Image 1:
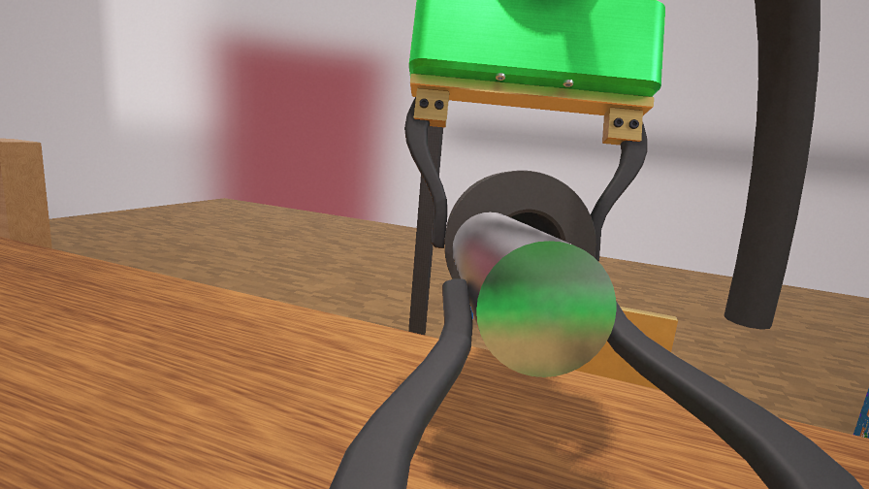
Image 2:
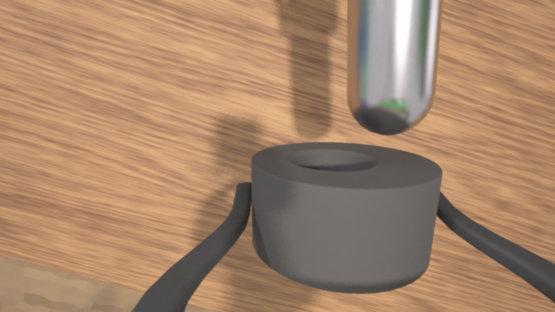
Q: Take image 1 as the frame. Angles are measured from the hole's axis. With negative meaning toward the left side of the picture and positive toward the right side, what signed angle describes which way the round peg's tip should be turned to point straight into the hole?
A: +3.3°
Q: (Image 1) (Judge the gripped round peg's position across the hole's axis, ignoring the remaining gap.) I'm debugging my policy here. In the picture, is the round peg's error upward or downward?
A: Upward
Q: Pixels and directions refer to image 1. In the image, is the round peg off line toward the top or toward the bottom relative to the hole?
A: Toward the top
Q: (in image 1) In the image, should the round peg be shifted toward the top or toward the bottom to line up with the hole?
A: Toward the bottom
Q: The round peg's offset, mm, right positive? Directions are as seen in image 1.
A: -21.3 mm
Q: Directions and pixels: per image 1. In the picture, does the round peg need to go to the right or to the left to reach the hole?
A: It needs to go to the right.
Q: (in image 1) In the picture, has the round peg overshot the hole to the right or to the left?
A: It has overshot to the left.
